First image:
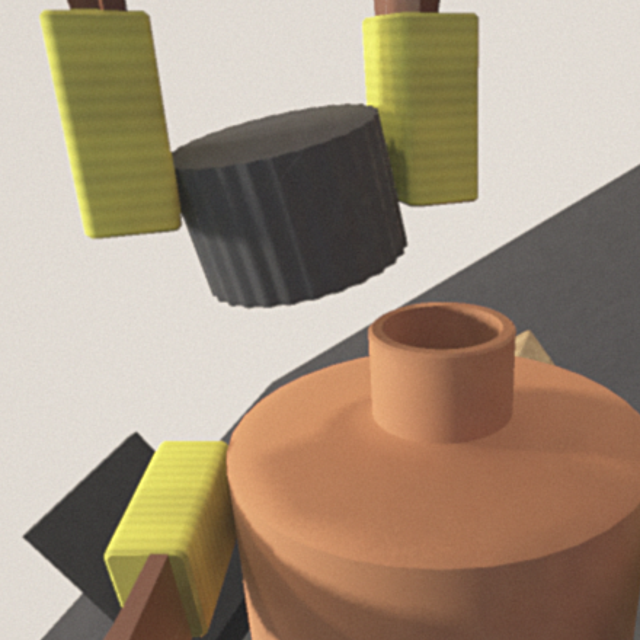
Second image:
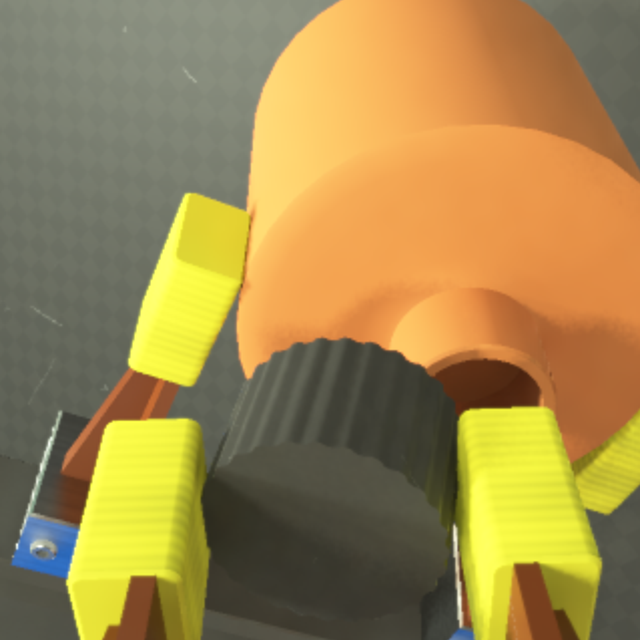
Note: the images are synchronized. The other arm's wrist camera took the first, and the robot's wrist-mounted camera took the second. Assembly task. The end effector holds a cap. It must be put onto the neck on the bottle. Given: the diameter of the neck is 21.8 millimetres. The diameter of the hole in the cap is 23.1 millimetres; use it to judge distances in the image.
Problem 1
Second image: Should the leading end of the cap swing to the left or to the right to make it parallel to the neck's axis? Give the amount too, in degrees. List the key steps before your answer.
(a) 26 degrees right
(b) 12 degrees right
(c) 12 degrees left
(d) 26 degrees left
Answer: Leading end at (349,430)
10 mm back along its center line: (334,487)
If it were straight, that would be at (352,487)
The difference has a component of 17.9 px to the left
At about 8.69 px/mm, that's 17.9 / 8.69 = 2.1 mm
Its rear end leans asin(2.1 / 10) = 12° that way, so its leading end points to the right
Final answer: c
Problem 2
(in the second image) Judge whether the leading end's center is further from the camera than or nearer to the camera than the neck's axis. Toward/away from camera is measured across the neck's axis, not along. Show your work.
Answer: The second image: leading end at (349,430), neck at (477,412)
The first image: leading end at (310,262), neck at (442,325)
Let g be the gap along the axis, d the offset away from the second image's camera, and s the offset to the right in the second image
s ≈ -16.5 mm
In the second image it looks -0.9 mm out along the axis: 0.65 g + 0.75 d + 0.07 s = -0.9
In the first image it looks 8.9 mm out along the axis: 0.93 g - 0.31 d + 0.19 s = 8.9
Solving: g = 10.1 mm, d = -8.4 mm
Final answer: Nearer
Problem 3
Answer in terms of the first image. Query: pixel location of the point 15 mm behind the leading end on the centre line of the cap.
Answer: (278,155)
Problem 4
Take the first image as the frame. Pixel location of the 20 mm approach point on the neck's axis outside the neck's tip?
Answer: (442,188)
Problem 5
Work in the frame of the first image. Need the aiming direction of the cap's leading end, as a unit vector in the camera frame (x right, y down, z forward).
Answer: [0.18, 0.84, 0.51]
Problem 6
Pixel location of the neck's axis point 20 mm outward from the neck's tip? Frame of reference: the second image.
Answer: (499,520)
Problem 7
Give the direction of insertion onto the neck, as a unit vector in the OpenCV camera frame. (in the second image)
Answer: [-0.03, -0.60, 0.80]
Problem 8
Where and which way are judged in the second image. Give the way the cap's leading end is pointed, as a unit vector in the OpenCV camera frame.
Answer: [0.18, -0.60, 0.78]
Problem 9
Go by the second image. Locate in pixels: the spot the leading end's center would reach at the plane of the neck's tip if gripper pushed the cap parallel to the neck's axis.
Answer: (346,379)
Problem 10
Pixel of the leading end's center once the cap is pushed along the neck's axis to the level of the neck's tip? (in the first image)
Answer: (315,329)
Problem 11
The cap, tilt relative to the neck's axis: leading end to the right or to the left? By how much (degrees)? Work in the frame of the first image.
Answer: Right, 11 degrees
